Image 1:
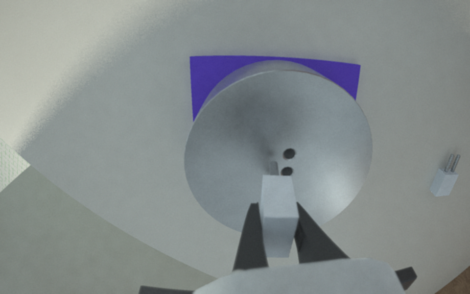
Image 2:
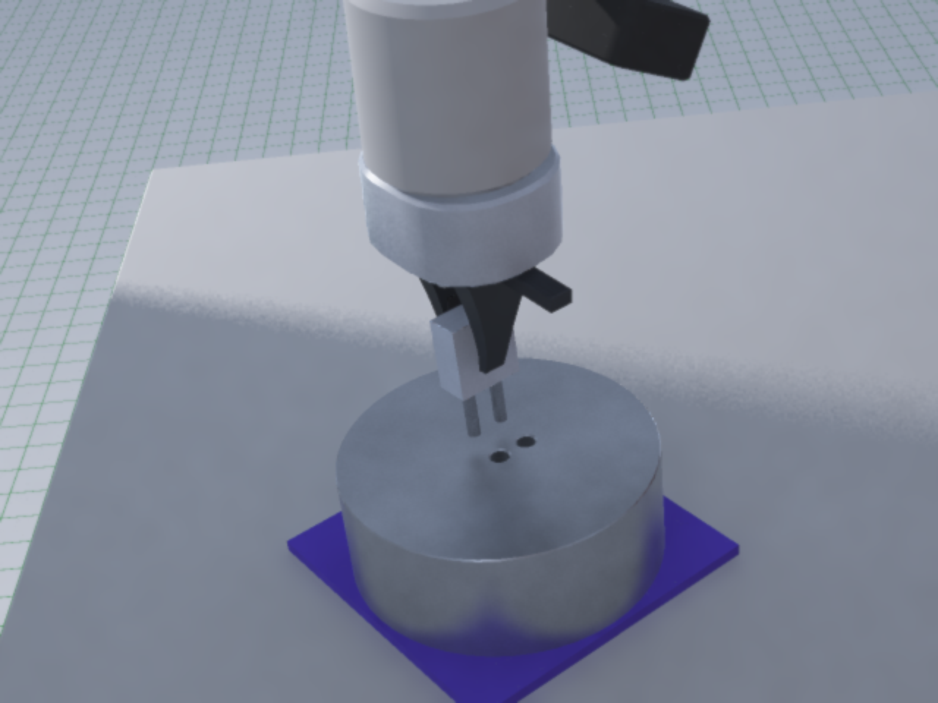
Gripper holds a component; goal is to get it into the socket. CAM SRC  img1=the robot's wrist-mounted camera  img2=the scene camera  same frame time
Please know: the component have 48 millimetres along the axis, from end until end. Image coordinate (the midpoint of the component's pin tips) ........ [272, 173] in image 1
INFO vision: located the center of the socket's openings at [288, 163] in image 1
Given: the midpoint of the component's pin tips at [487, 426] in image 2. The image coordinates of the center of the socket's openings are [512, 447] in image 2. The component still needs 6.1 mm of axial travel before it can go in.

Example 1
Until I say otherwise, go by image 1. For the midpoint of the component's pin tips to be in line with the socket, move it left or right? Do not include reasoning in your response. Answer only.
right
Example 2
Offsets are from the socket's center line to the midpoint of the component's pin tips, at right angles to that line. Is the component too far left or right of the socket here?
left
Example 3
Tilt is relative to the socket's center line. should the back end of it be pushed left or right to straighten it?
right
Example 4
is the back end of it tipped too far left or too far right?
left
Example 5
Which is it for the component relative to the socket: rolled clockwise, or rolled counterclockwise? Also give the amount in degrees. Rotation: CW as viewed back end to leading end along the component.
0.0°
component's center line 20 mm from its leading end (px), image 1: [274, 196]
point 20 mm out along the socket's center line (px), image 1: [294, 184]
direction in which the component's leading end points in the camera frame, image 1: [0.09, -0.46, 0.88]
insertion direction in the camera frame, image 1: [0.04, -0.46, 0.89]
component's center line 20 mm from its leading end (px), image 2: [480, 379]
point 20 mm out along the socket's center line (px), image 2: [507, 402]
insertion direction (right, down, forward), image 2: [0.10, 0.82, 0.56]
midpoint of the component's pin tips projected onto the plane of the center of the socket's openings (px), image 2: [489, 439]
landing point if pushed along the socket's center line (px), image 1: [271, 168]
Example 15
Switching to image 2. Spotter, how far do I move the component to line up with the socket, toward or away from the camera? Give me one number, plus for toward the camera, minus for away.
+6 mm
